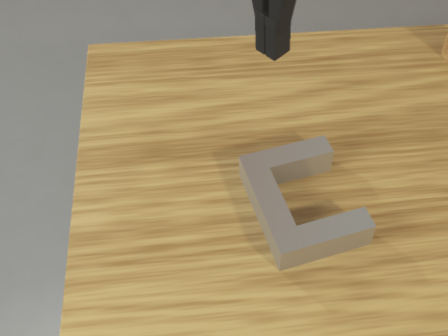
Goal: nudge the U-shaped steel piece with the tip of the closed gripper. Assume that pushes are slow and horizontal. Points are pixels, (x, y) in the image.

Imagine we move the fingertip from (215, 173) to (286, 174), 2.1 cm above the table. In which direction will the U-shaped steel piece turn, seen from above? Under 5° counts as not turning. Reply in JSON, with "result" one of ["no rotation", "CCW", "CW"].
{"result": "CW"}
